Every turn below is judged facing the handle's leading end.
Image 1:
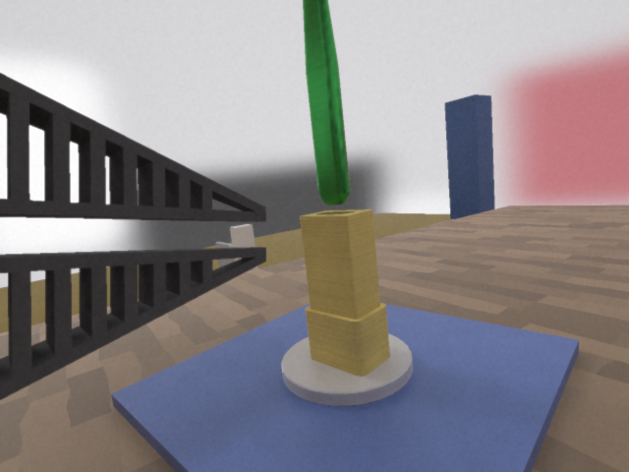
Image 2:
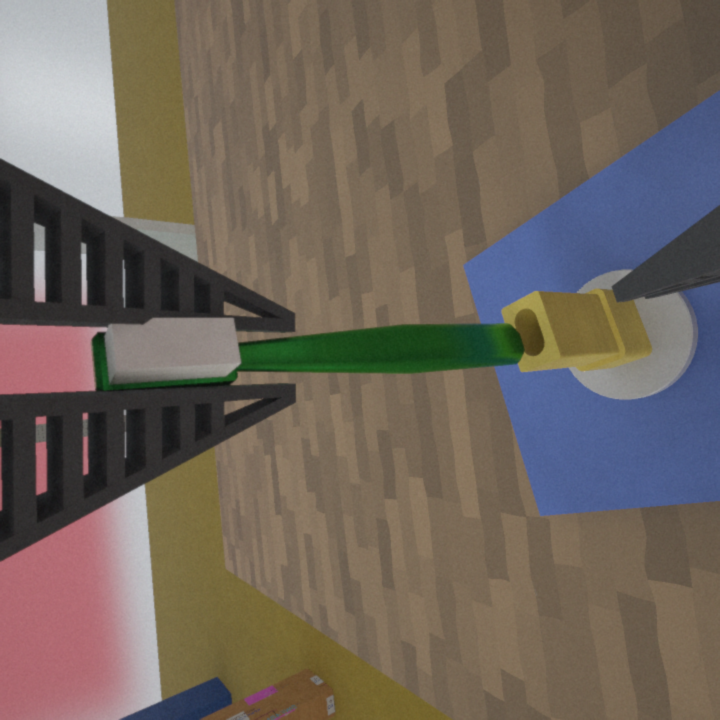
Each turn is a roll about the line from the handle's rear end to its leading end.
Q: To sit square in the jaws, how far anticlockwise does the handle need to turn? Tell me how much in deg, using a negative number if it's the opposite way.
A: 18
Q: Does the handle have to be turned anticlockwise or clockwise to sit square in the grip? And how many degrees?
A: anticlockwise, 18°
